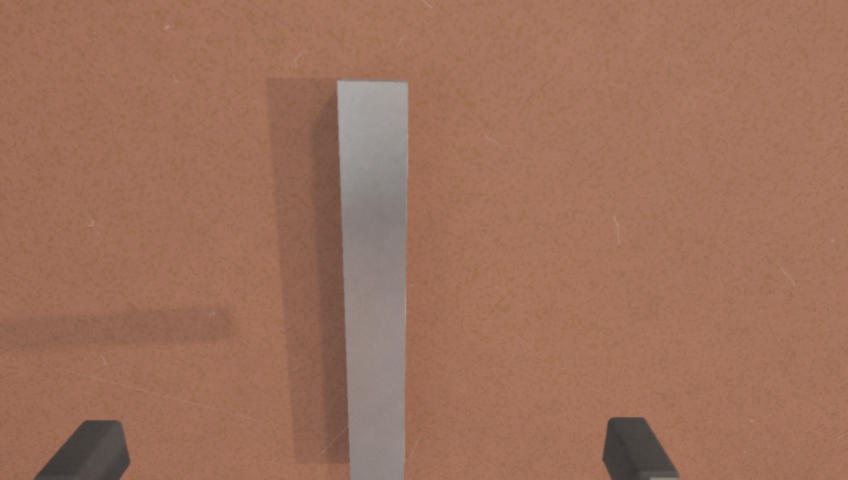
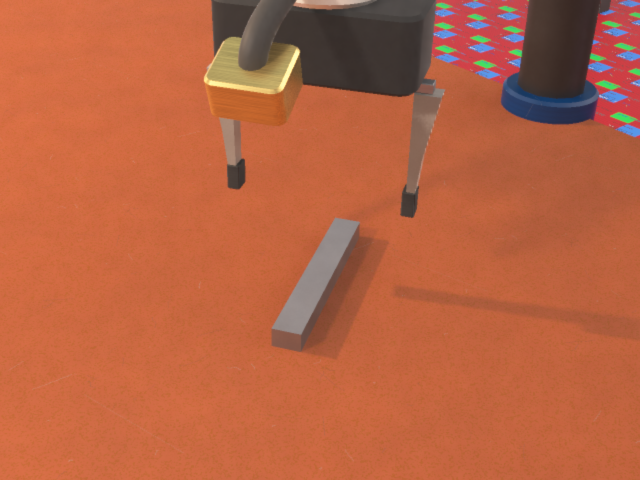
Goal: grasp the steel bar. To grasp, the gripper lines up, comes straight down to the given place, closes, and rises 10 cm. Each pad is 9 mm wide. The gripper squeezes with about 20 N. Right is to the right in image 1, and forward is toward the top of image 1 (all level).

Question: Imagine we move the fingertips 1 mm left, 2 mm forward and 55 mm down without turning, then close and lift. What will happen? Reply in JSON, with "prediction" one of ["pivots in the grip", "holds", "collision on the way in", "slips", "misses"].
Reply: {"prediction": "holds"}

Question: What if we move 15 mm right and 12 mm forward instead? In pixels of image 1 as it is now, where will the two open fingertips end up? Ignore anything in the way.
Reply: (189, 395) and (681, 392)

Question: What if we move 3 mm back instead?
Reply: (130, 453) and (602, 450)

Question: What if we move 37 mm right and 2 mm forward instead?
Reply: (302, 433) and (775, 431)

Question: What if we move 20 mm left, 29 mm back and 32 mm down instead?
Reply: (131, 447) and (486, 445)

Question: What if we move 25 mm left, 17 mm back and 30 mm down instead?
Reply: (103, 415) and (473, 413)
